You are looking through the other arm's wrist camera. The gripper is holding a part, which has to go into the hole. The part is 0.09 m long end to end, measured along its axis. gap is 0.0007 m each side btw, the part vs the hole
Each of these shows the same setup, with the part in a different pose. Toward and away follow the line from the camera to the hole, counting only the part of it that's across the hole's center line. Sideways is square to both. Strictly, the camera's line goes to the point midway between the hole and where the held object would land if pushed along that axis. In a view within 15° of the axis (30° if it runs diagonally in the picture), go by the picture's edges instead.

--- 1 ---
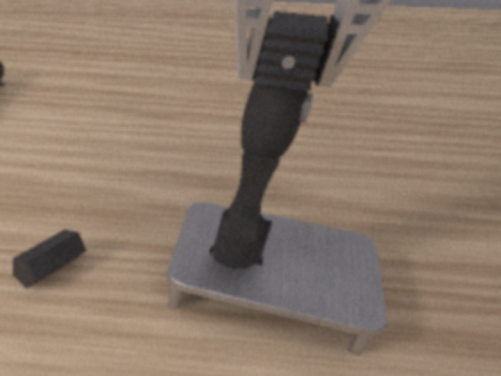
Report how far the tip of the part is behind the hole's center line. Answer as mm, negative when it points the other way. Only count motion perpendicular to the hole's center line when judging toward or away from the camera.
-2

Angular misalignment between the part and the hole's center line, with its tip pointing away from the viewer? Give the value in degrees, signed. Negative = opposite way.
-2.3
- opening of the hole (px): (232, 254)
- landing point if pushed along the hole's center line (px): (231, 257)

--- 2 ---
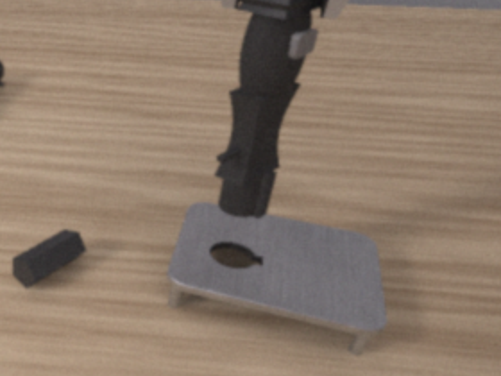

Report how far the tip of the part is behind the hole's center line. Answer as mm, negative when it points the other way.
3
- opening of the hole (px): (232, 254)
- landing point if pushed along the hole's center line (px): (226, 249)

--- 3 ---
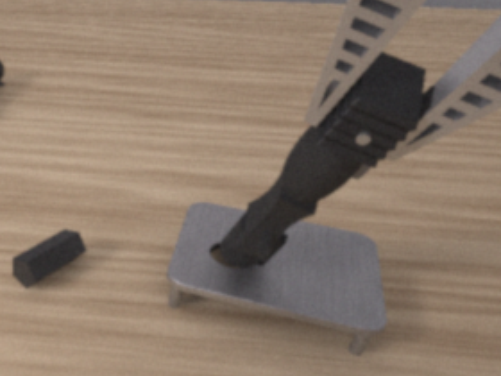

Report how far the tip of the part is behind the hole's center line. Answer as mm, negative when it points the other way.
-2

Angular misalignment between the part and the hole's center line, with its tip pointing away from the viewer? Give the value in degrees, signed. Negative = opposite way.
18.7
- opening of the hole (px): (232, 254)
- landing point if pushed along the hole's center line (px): (236, 258)

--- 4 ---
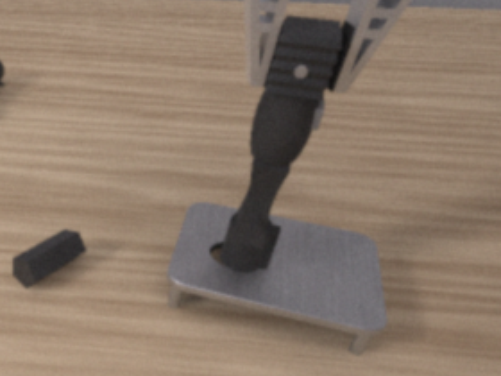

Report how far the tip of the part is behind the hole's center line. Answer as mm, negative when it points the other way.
-3

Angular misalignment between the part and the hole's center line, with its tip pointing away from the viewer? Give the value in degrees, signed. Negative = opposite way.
0.0
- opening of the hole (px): (232, 254)
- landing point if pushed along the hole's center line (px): (239, 261)

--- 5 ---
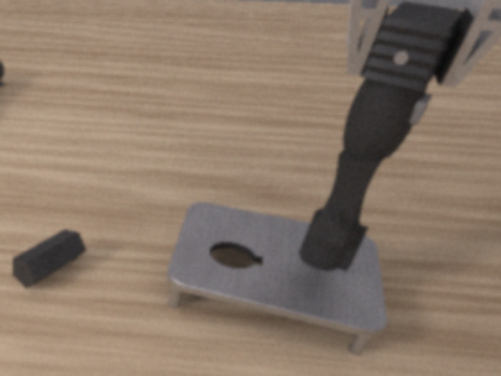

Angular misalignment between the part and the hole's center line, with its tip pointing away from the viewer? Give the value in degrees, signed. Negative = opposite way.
0.4
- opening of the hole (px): (232, 254)
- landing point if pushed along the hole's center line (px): (315, 270)

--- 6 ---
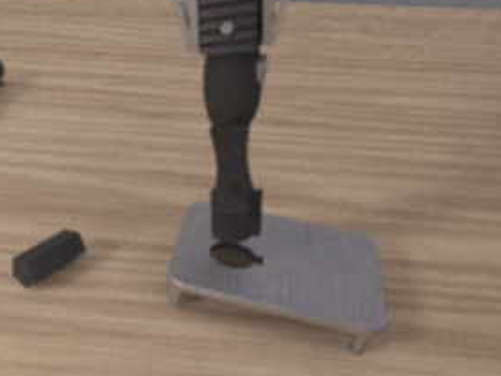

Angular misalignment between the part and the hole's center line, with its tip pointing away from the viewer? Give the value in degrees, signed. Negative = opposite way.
-1.0
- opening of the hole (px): (232, 254)
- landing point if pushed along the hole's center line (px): (226, 254)
